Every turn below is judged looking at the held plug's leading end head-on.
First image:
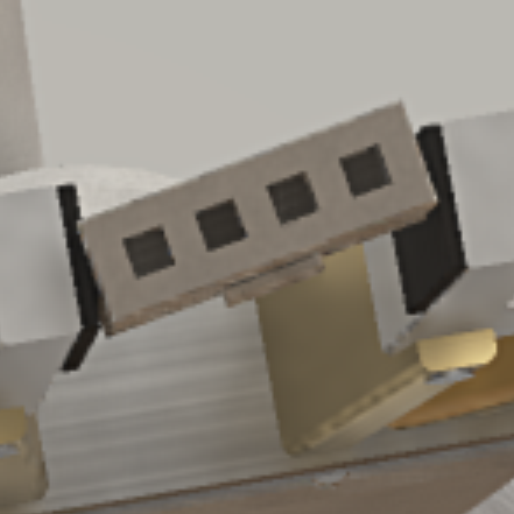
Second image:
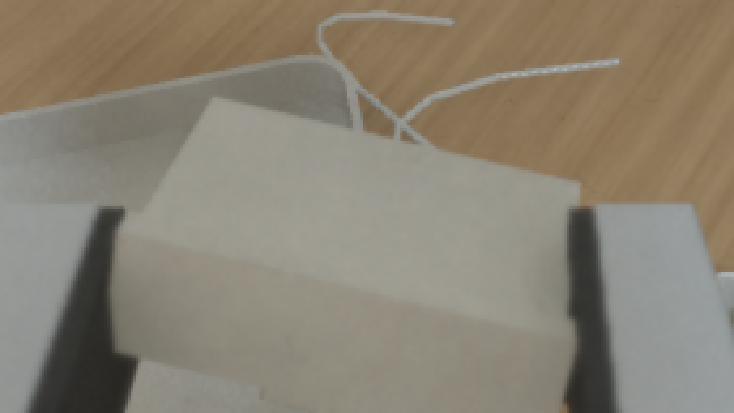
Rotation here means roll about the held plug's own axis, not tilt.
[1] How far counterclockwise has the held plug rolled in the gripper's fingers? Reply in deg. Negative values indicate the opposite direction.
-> 11
